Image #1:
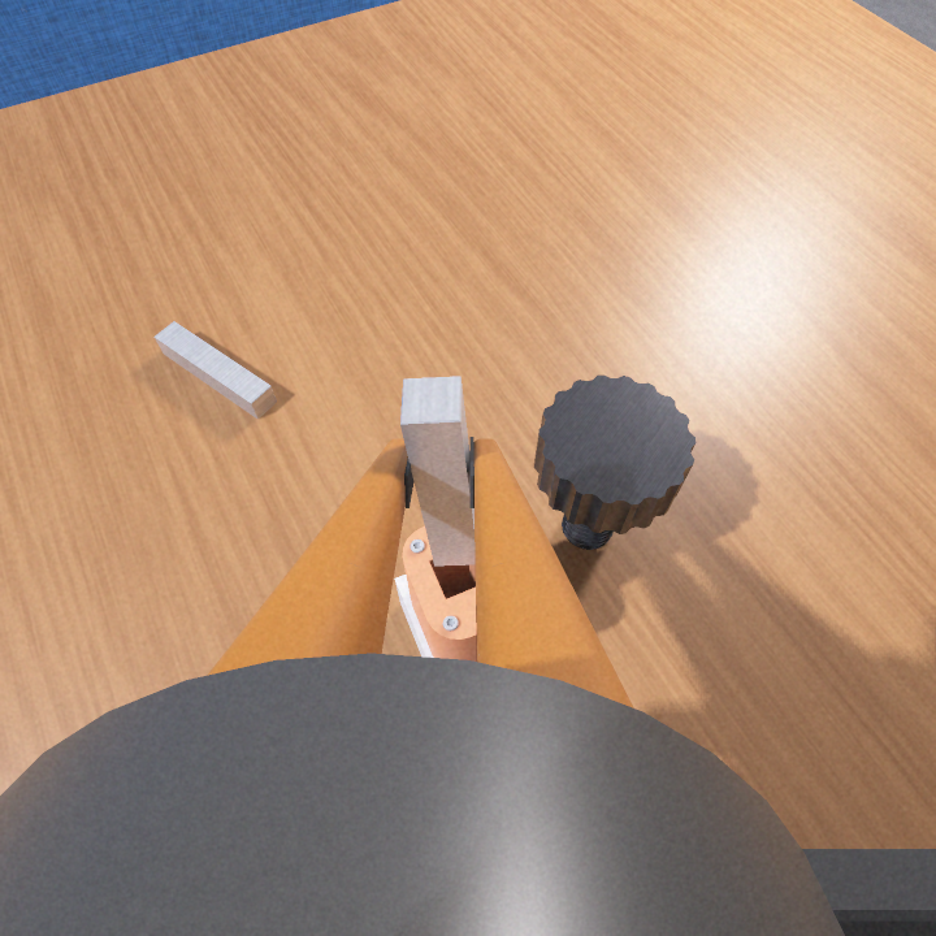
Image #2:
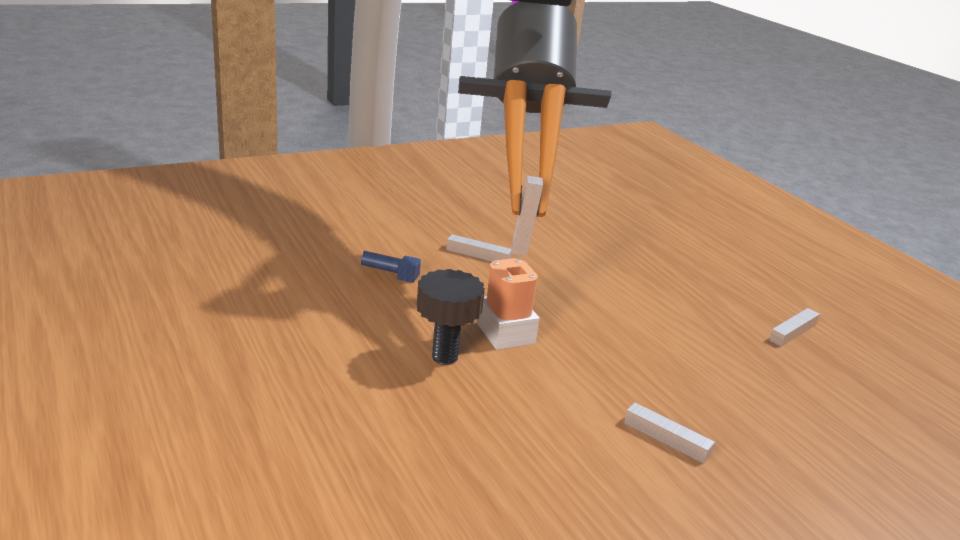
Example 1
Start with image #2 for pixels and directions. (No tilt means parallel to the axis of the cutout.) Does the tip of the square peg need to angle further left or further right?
Further right
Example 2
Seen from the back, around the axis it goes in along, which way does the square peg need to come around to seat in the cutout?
Counterclockwise
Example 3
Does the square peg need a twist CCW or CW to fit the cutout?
It needs a 23° twist CCW.
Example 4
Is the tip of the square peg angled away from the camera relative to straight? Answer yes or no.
yes
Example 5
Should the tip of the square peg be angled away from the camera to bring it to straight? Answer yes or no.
no
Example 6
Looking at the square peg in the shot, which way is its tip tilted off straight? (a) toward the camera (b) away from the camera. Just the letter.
b
